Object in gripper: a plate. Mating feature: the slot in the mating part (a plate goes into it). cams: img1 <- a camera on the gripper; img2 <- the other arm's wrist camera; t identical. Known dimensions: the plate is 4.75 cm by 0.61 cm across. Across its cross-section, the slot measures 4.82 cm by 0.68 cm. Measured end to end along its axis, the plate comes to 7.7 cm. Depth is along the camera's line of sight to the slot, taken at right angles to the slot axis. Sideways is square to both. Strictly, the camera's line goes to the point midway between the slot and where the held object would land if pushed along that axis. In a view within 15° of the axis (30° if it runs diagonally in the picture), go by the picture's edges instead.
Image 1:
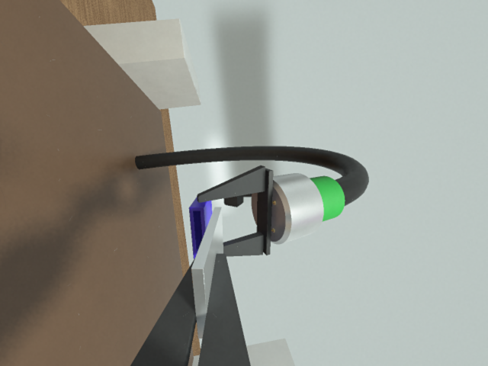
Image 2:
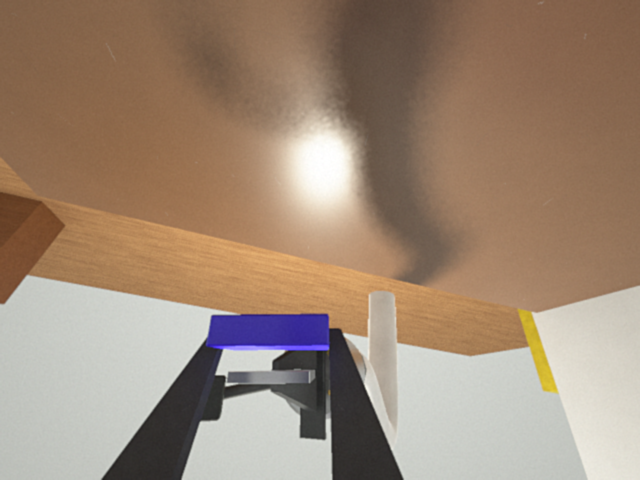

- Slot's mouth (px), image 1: [198, 234]
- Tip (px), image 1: [219, 231]
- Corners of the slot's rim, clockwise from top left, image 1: [192, 210], [200, 211], [203, 256], [196, 256]
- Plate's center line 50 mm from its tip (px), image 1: [209, 269]
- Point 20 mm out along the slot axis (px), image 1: [192, 246]
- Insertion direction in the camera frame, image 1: [0.02, -0.28, 0.96]
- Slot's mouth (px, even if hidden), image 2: [281, 337]
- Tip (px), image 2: [268, 377]
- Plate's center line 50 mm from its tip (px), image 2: [281, 374]
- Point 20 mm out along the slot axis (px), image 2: [285, 340]
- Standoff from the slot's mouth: 6.0 mm
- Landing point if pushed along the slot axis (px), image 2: [265, 377]
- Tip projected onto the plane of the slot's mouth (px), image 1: [220, 227]

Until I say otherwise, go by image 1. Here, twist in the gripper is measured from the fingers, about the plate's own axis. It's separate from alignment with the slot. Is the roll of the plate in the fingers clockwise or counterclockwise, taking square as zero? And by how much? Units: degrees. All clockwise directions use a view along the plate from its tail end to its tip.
0 deg

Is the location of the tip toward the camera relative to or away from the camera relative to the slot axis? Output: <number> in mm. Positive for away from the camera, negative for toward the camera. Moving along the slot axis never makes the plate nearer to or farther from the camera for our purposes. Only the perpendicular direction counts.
-14.2

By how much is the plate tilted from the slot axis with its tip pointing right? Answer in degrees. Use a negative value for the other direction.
-1

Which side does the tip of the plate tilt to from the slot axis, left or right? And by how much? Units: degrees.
Left, 1 deg

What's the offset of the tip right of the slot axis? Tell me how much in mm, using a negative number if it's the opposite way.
17.1

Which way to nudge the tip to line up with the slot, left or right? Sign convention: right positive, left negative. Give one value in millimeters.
-17.1
